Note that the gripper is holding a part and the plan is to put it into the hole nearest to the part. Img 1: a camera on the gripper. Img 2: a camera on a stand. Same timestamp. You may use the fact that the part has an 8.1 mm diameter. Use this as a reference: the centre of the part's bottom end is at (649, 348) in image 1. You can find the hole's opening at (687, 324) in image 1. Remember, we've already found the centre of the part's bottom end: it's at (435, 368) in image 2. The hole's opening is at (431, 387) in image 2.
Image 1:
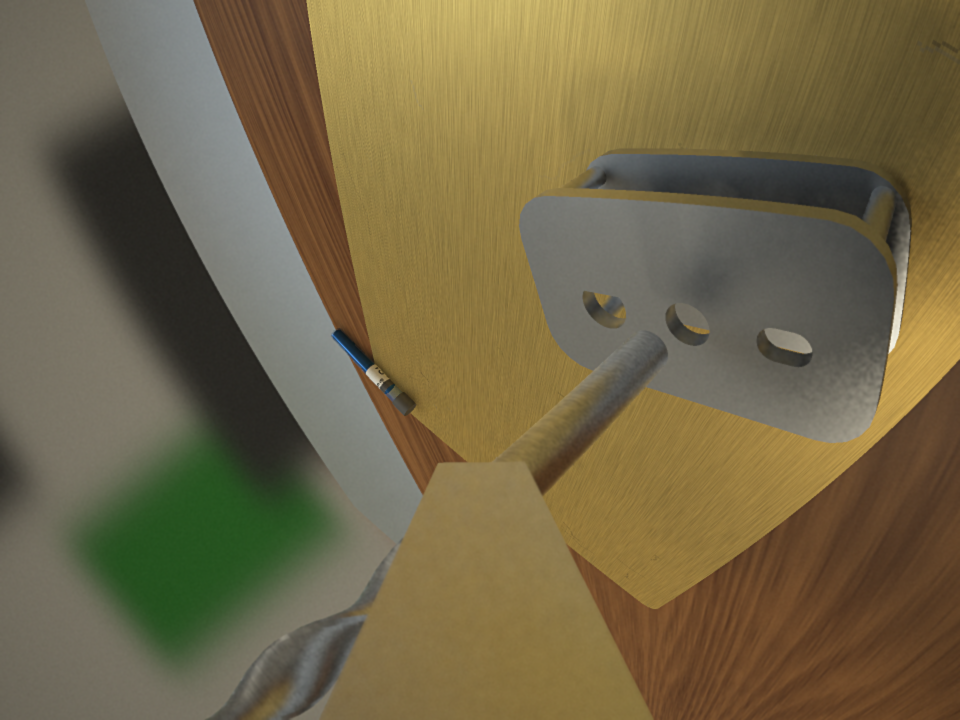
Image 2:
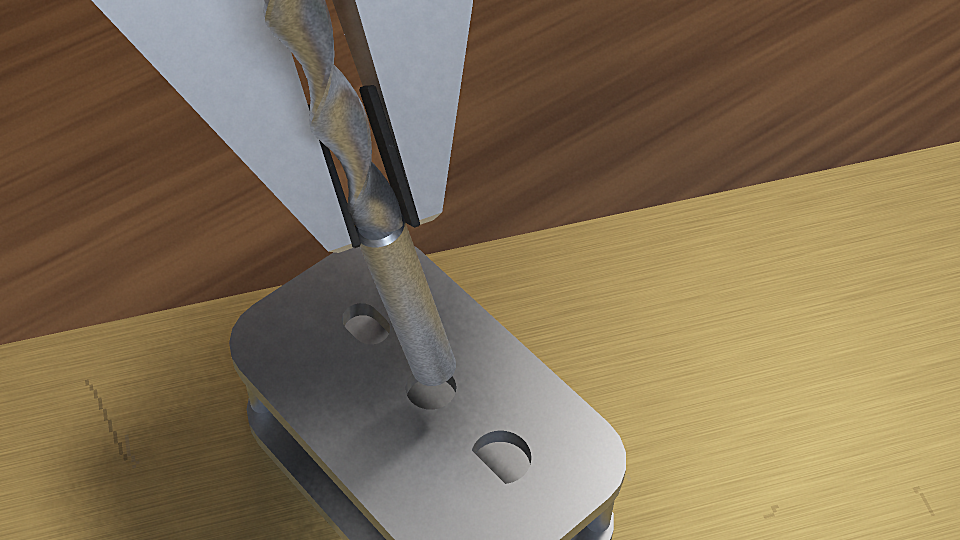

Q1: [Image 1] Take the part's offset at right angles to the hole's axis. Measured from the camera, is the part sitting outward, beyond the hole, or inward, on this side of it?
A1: Outward
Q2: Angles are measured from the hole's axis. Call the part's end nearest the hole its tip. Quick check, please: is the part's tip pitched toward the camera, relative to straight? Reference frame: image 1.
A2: No
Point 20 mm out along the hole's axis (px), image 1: (632, 389)
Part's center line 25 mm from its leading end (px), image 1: (574, 424)
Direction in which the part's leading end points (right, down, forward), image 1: [0.66, -0.46, 0.59]
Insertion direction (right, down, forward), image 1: [0.68, -0.58, 0.45]
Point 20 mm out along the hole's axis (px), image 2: (428, 327)
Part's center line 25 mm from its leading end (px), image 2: (405, 292)
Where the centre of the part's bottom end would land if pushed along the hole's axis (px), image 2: (436, 398)
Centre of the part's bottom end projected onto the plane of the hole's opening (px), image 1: (675, 318)
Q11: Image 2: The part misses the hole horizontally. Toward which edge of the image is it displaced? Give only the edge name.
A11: right
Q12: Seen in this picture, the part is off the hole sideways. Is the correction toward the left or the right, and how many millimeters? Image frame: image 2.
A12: Toward the left, 1 mm
